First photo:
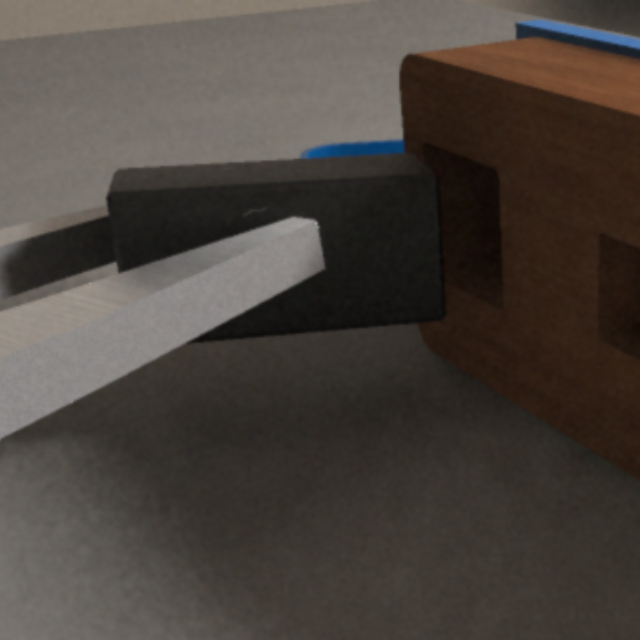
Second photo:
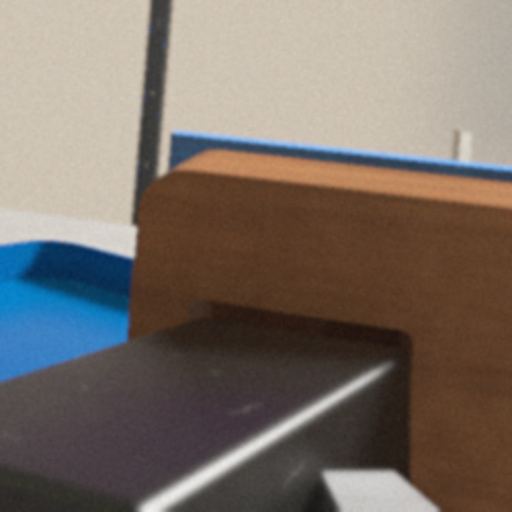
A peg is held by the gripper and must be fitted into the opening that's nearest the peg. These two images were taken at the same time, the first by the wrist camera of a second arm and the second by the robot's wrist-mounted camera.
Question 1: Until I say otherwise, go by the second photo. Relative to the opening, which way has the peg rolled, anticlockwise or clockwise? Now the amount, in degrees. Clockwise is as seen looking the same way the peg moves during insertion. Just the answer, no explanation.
anticlockwise, 5°
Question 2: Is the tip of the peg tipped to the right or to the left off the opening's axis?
right
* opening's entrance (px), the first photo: (462, 225)
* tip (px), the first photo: (430, 234)
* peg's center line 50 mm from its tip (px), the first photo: (198, 251)
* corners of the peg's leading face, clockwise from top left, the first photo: (415, 156), (439, 178), (446, 316), (422, 283)
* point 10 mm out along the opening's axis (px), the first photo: (424, 234)
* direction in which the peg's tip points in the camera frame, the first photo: [0.96, -0.12, 0.23]
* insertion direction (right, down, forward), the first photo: [0.82, -0.30, 0.49]
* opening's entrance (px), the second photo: (289, 425)
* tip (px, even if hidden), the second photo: (295, 450)
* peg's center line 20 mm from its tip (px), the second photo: (227, 495)
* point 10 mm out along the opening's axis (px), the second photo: (285, 451)
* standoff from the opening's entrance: 0.0092 m
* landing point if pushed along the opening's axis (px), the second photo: (299, 426)
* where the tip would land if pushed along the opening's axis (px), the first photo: (465, 226)
